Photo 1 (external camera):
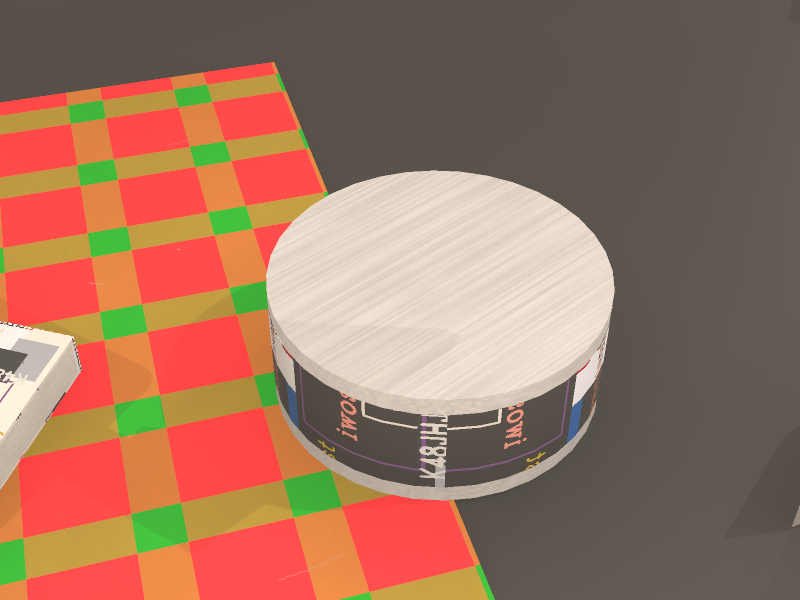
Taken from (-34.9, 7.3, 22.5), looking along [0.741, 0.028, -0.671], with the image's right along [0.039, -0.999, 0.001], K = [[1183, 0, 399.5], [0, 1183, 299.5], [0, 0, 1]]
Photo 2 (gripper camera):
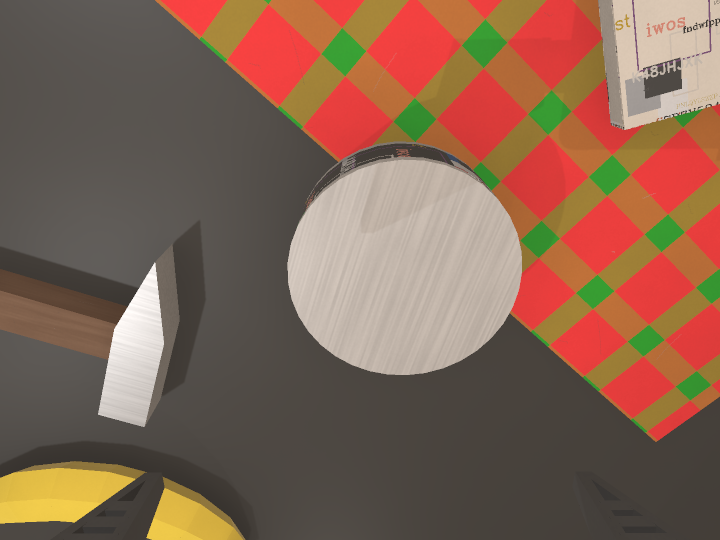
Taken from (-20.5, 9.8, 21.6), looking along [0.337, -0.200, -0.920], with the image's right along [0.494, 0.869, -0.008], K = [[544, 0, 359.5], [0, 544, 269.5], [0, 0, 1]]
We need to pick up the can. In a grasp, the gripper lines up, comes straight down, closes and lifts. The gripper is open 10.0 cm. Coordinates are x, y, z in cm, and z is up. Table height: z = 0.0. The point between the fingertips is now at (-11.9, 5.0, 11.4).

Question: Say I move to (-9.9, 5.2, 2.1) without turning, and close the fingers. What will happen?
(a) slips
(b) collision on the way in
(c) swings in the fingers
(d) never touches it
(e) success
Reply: a

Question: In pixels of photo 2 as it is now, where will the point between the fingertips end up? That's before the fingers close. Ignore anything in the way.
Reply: (394, 341)

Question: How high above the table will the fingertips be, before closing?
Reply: 2.1 cm

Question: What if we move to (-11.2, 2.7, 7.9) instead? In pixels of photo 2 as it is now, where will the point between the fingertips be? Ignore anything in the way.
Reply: (313, 438)
